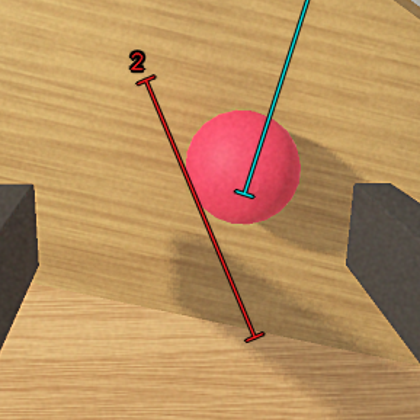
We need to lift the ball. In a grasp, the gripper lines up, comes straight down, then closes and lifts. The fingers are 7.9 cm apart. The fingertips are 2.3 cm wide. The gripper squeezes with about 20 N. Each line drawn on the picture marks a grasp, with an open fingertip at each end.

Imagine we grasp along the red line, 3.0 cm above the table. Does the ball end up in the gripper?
No.
